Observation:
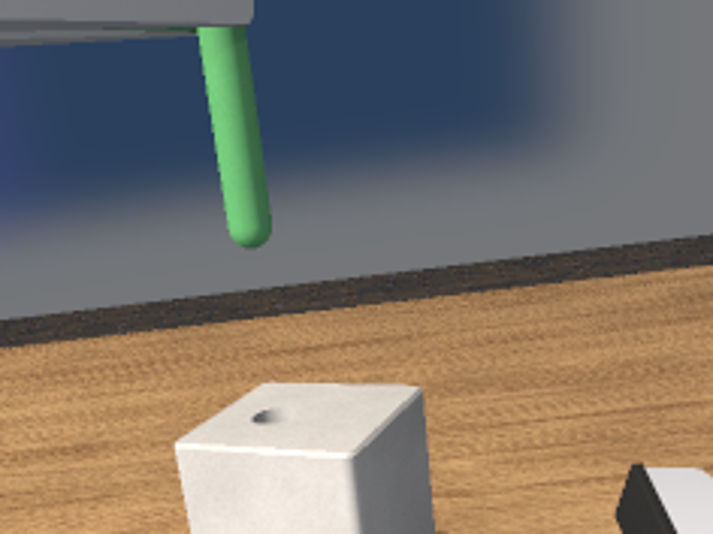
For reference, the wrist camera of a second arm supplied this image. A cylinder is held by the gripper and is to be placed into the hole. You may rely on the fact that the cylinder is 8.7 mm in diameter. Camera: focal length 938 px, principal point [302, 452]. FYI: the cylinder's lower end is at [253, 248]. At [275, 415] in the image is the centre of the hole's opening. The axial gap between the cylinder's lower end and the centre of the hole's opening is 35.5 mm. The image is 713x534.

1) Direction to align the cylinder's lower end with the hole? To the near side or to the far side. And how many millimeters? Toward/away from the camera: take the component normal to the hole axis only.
far side, 0.1 mm
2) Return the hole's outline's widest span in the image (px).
48 px
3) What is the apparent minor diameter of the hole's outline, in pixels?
15 px
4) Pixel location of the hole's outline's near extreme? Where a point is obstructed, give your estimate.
[276, 423]
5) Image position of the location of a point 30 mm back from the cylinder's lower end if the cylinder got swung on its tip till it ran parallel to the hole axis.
[230, 87]
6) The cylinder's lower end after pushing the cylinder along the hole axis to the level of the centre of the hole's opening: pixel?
[278, 415]
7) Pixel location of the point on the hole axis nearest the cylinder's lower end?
[250, 248]
